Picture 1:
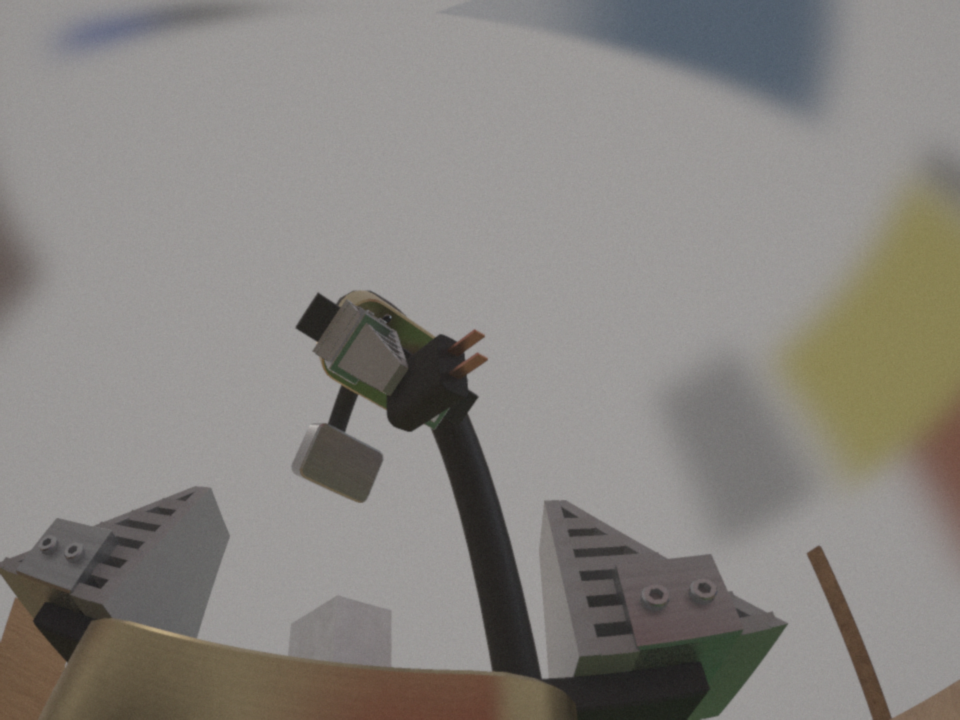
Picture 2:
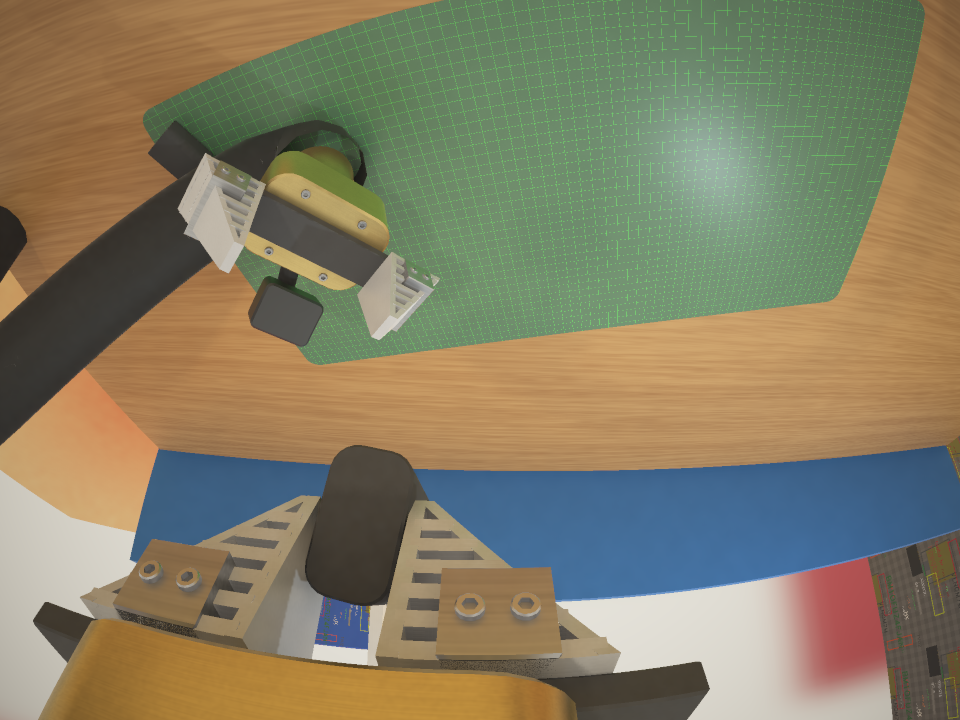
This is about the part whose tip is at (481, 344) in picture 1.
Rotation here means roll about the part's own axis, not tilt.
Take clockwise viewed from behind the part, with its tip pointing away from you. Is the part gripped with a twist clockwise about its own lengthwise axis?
yes
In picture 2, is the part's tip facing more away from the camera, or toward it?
away
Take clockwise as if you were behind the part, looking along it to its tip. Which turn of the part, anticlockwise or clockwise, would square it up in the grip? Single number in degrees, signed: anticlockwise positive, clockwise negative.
10.3
